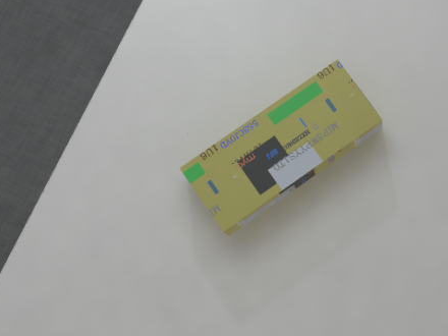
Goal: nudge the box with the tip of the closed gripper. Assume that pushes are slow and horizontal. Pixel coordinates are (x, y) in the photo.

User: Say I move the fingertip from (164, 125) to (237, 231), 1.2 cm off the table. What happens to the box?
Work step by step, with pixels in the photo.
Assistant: In the photo, it goes mostly down.
The center of mass is at (283, 147).
The push's line passes left of the center of mass.
Pushing down, left of the center of mass, turns it counterclockwise.
Answer: It slides, and turns counterclockwise by about 40° (seen from above).
